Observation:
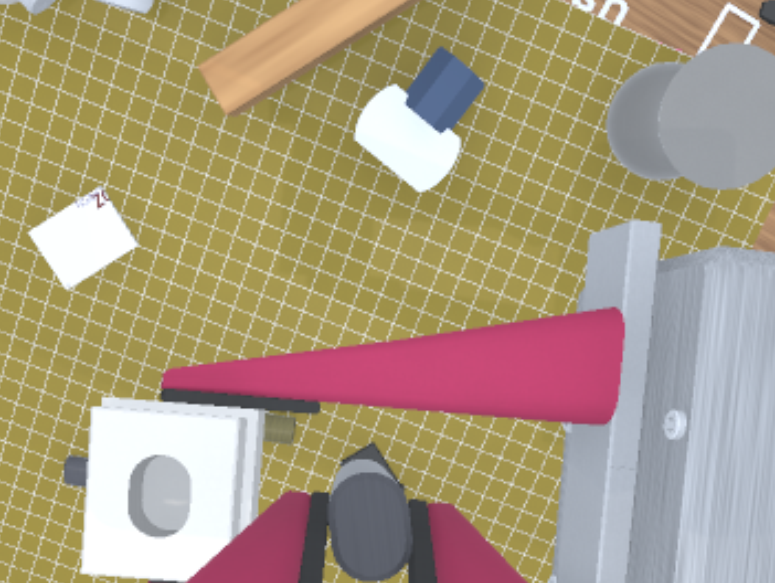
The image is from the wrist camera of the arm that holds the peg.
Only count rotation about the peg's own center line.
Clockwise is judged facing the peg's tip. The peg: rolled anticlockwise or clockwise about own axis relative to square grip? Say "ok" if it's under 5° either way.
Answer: clockwise

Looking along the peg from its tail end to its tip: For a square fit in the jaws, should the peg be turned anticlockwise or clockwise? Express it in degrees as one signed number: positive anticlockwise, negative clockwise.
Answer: -11
